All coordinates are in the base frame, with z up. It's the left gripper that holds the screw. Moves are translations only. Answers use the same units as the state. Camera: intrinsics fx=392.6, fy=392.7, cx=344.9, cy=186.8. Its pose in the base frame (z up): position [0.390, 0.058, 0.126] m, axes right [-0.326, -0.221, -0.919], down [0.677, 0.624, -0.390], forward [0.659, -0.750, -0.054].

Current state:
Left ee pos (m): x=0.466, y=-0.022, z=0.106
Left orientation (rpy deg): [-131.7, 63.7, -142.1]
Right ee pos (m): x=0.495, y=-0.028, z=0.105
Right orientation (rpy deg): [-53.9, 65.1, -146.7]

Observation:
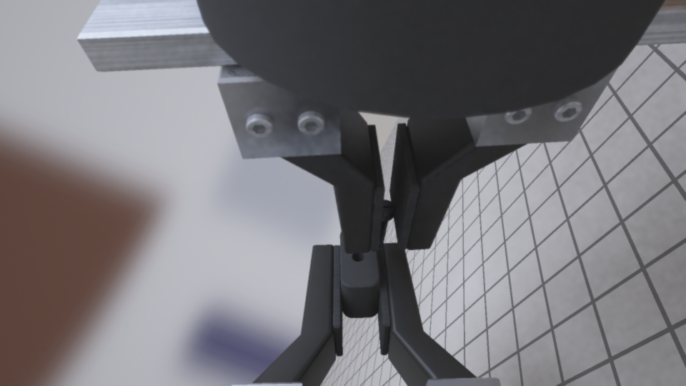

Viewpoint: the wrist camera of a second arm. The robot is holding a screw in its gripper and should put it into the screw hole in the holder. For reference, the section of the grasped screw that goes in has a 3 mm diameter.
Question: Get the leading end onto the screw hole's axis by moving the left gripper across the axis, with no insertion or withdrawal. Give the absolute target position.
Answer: x=0.468, y=-0.018, z=0.111
